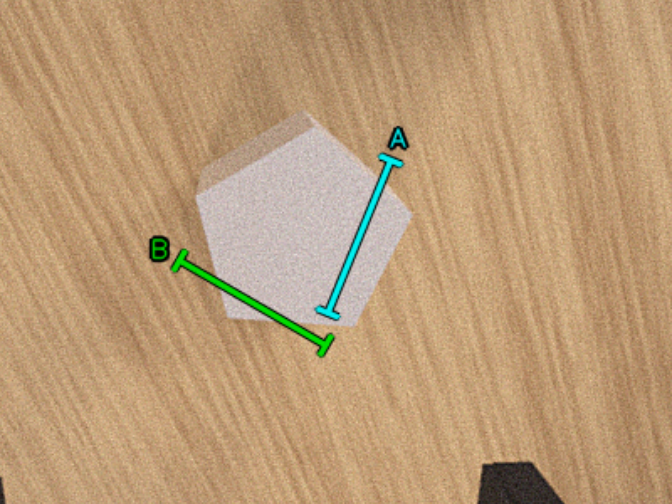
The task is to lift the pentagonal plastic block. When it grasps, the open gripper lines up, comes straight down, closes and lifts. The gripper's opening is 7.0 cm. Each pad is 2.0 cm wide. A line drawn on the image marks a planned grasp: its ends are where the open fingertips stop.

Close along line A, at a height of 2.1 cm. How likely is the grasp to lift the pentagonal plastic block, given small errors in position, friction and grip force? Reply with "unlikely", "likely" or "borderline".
likely
